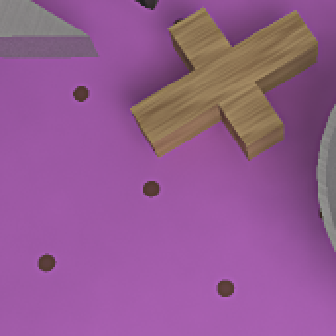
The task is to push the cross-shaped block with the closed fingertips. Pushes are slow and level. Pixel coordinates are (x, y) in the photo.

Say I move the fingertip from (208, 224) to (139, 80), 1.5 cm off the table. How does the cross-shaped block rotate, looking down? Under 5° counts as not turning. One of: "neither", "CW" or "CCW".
CW
